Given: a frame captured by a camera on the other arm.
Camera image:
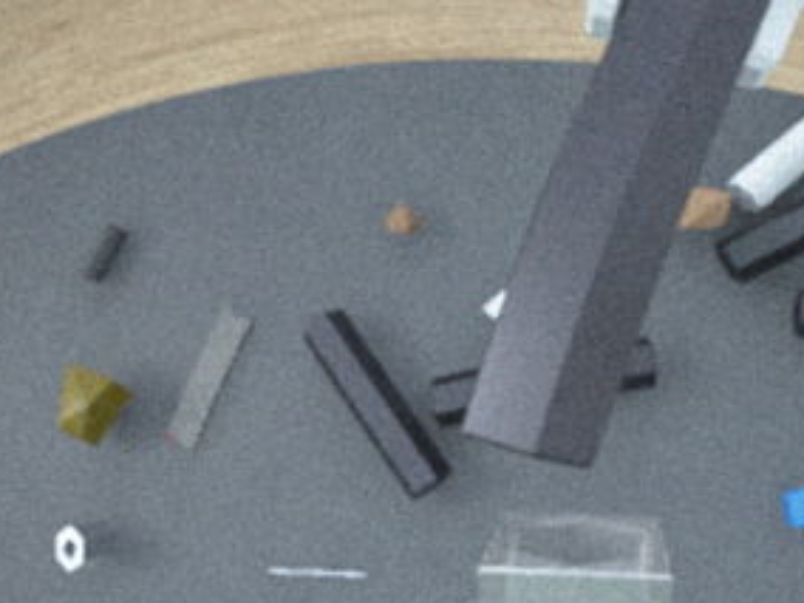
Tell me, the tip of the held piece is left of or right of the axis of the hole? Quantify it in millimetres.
Left, 8.7 mm
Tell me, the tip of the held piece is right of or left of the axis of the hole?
Left
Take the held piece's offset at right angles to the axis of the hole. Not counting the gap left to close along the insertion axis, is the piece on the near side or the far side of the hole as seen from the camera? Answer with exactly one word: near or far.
far
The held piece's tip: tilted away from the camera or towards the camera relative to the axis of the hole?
Towards
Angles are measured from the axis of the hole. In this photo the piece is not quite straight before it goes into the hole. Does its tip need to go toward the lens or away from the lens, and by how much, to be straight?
Away from the lens, 6°
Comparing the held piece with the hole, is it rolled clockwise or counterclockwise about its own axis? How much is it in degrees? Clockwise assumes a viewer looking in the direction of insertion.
Counterclockwise, 11°
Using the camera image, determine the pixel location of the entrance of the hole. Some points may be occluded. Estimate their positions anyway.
[578, 538]
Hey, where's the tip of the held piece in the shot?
[523, 448]
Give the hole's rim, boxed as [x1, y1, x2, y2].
[509, 518, 646, 562]
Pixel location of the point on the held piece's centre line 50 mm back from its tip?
[632, 146]
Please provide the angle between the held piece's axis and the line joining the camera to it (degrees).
85°
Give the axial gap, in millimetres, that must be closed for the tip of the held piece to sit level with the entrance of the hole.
12.9 mm
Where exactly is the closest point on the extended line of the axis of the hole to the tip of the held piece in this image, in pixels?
[582, 454]
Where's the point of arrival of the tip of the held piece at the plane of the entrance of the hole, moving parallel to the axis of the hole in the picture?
[522, 529]
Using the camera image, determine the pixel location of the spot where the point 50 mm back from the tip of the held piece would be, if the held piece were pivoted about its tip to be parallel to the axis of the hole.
[544, 121]
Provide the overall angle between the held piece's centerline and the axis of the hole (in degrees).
16°
